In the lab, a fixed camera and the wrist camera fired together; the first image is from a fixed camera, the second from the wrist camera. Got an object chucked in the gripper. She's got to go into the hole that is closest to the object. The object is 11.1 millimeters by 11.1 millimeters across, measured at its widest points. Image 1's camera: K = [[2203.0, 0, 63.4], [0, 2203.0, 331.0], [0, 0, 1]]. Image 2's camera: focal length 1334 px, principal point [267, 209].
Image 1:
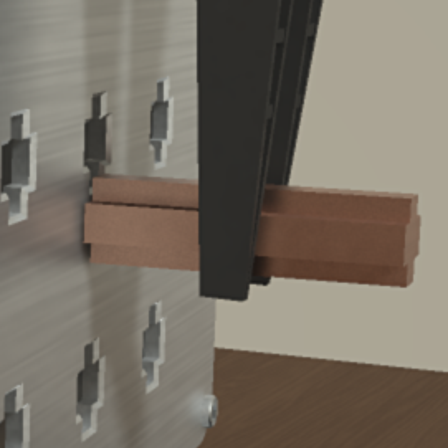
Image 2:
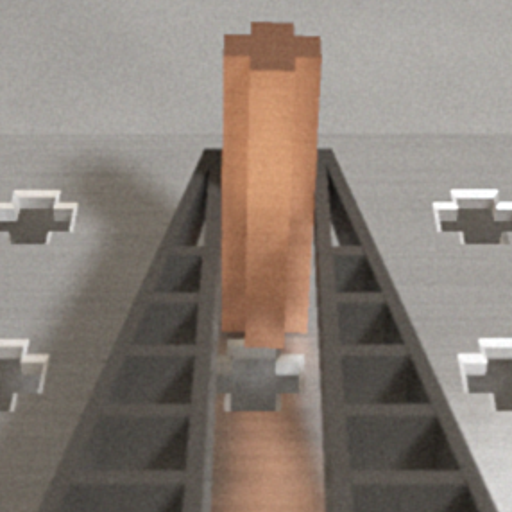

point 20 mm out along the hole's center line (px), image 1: [249, 151]
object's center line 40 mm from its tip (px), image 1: [404, 240]
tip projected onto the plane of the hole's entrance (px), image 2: [264, 322]
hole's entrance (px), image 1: [98, 142]
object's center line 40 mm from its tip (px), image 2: [272, 53]
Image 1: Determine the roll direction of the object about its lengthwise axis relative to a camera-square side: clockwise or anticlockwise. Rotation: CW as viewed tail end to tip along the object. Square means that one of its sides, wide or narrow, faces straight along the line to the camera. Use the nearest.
anticlockwise
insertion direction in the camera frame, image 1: [-0.96, -0.08, 0.28]
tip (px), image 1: [97, 218]
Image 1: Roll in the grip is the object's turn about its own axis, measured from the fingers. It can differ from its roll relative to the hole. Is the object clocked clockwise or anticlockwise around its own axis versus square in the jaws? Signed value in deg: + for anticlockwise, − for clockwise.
0
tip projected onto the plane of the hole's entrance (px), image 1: [93, 217]
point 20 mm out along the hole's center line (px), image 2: [252, 249]
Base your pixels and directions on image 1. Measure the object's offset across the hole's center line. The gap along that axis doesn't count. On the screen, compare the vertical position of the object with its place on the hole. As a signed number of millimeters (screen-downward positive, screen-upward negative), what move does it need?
-9.7 mm
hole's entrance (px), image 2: [253, 374]
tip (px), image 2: [264, 319]
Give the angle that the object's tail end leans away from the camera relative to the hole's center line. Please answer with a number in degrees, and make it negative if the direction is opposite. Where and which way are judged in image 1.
-1
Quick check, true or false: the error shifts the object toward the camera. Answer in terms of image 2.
False
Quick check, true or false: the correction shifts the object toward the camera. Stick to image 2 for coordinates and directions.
True
